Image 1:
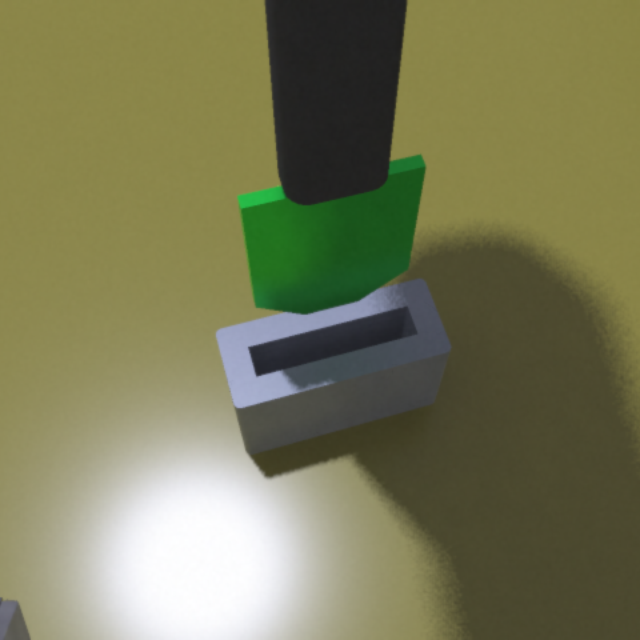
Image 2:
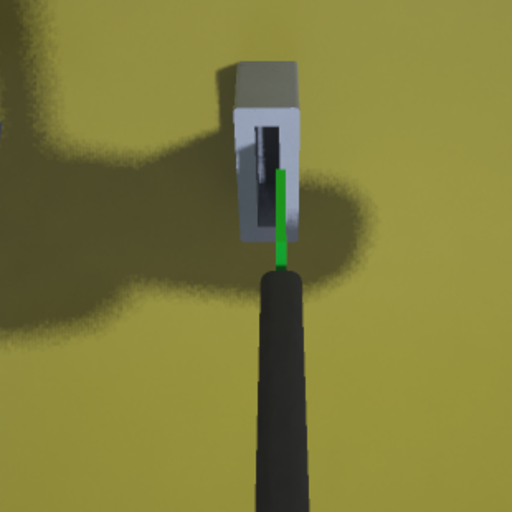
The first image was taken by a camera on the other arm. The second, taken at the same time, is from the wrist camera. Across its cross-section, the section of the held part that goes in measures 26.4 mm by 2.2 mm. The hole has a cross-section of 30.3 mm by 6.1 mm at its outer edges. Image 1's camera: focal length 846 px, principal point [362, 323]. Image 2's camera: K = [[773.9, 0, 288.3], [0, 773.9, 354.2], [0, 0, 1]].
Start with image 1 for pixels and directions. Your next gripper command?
Move the held part 3.2 mm nearer to the camera. Then slide it straight in.
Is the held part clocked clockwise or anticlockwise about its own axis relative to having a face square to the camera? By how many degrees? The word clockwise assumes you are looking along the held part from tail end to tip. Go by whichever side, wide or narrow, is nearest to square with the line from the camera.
17 deg anticlockwise
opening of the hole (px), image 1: [333, 340]
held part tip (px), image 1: [331, 305]
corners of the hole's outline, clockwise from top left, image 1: [247, 347], [407, 305], [418, 334], [256, 376]
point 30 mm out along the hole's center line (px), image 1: [335, 251]
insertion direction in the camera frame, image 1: [-0.04, 0.46, 0.89]
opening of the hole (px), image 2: [268, 179]
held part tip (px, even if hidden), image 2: [280, 197]
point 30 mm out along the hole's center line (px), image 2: [267, 251]
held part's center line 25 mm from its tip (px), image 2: [281, 259]
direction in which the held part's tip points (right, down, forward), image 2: [-0.01, -0.72, 0.70]
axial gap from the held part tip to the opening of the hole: 7.3 mm
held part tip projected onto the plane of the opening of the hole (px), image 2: [280, 180]
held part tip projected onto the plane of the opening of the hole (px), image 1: [330, 324]
